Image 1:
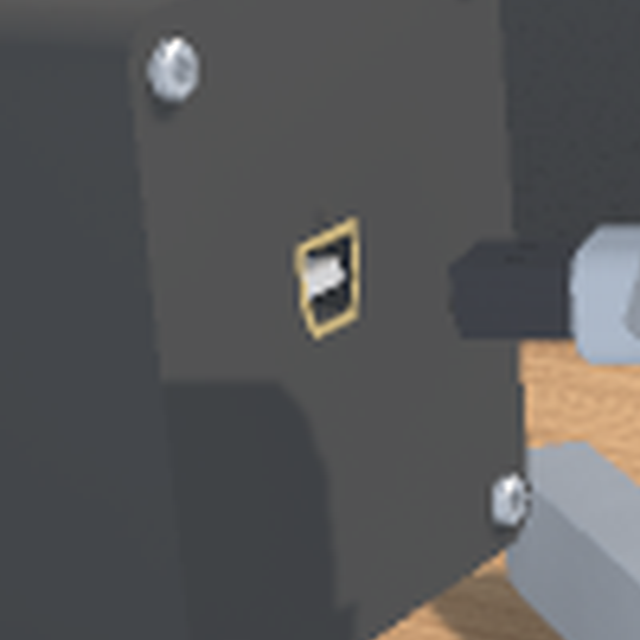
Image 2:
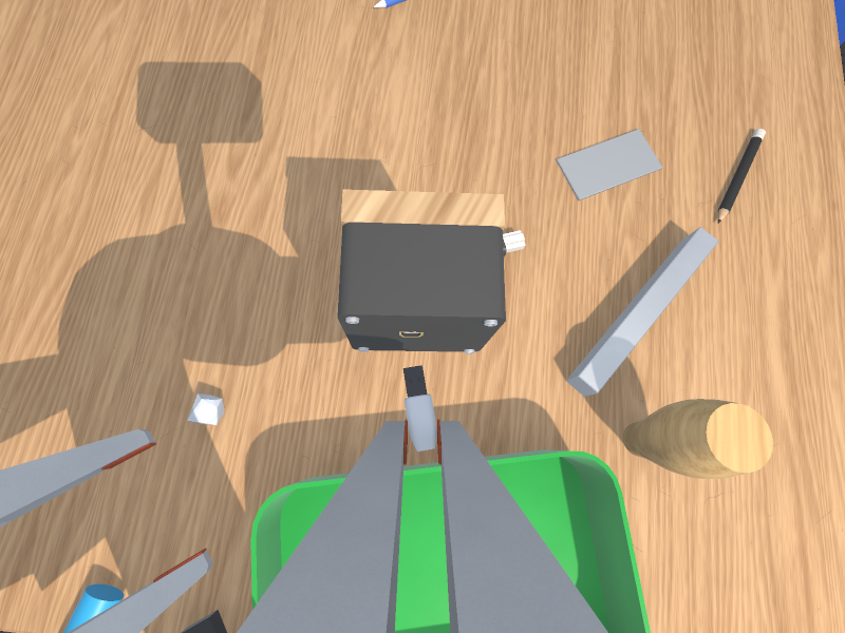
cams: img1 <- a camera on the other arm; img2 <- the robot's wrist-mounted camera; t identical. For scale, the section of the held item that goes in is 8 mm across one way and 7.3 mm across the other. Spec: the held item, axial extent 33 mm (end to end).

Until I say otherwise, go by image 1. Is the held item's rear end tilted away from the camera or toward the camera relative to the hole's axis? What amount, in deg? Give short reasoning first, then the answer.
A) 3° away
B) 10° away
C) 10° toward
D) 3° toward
If it were straight, the held item would be seen about 60° from end-on
It's seen about 70° from end-on
Its rear end leans 70 - 60 = 10° away from the camera, so its leading end points toward the camera
Answer: B
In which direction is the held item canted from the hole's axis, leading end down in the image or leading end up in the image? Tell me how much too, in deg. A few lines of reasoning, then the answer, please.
Leading end at [465, 290]
10 mm back along its center line: [569, 293]
If it were straight, that would be at [561, 299]
The difference has a component of 6.0 px up in the image
At about 11.12 px/mm, that's 6.0 / 11.12 = 0.5 mm
Its rear end leans asin(0.5 / 10) = 3° that way, so its leading end points down in the image
Answer: down, 3°
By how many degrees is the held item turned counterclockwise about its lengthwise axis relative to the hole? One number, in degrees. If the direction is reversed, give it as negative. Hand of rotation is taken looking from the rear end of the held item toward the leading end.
+3
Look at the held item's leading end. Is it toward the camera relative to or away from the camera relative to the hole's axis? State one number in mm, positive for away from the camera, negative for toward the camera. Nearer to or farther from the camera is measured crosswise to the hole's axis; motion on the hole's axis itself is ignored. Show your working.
Image 1: leading end at [465, 290], hole at [329, 281]
Image 2: leading end at [412, 367], hole at [411, 334]
Let g be the gap along the axis, d the offset away from image 1's camera, and s the offset downward in image 1
s ≈ -0.4 mm
In image 1 it looks 12.5 mm out along the axis: 0.85 g + 0.53 d = 12.5
In image 2 it looks 0.9 mm across the axis (right is positive): 0.94 d - 0.34 s = 0.9
Solving: g = 14.2 mm, d = 0.8 mm
Answer: +0.8
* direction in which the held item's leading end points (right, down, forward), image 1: [-0.93, -0.06, 0.35]
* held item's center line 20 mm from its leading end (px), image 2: [420, 416]
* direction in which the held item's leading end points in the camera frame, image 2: [-0.16, -0.96, 0.25]
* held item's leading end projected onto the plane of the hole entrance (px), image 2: [413, 334]
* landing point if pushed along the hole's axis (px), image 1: [335, 277]
